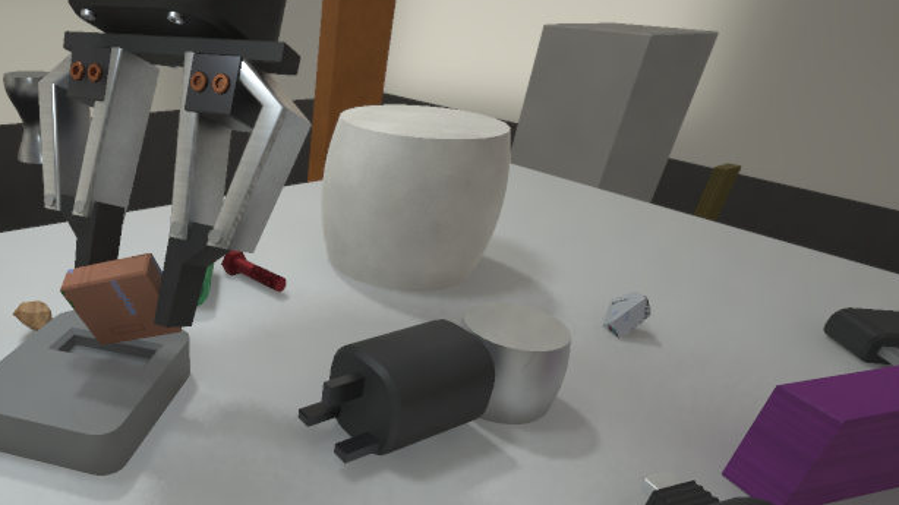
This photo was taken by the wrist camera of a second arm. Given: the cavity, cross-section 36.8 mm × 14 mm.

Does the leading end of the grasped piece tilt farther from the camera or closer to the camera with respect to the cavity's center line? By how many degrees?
13 degrees farther
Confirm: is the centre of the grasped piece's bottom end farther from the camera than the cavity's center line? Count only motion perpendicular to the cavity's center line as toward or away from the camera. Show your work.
Leading end at (143, 329), cavity at (106, 346)
Gap along the axis ≈ 9.7 mm
Pushed straight in, it lands at (145, 351)
Its miss has a component of 8.7 px closer to the camera
Scale that way ≈ 1.31 px/mm
Offset = 8.7 / 1.31 = 6.6 mm
Answer: No
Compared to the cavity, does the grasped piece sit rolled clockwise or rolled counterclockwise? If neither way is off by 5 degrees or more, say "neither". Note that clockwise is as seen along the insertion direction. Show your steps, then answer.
Across its leading end, its midline runs from (107, 336) to (181, 323)
Matched to the cavity, that would run from (109, 330) to (180, 328)
So it's rolled about 10° counterclockwise
Answer: Counterclockwise
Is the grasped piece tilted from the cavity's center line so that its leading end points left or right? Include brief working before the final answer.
Leading end at (143, 329)
30 mm back along its center line: (105, 272)
If it were straight, that would be at (137, 254)
The difference has a component of 34.3 px left
At about 2.94 px/mm, that's 34.3 / 2.94 = 11.7 mm
Its back end leans asin(11.7 / 30) = 23° that way, so its leading end points right
Answer: Right
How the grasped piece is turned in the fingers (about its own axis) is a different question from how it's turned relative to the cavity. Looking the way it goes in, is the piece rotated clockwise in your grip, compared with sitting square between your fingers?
No
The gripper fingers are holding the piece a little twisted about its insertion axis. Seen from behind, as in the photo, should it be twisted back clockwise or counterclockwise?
Clockwise
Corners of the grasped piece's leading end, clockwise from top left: (109, 327), (183, 314), (180, 332), (104, 344)
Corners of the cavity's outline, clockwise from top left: (54, 346), (73, 330), (156, 346), (141, 364)
